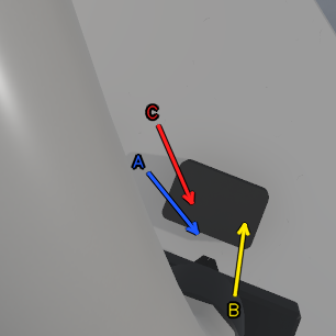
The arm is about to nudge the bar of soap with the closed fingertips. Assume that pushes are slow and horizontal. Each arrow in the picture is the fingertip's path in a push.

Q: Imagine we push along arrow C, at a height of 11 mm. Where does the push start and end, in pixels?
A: From [158, 126] to [191, 202]

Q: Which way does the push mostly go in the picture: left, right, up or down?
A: down

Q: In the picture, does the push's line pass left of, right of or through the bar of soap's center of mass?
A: Left of it

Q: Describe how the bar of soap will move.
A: It slides, and turns counterclockwise by about 15° (seen from above).
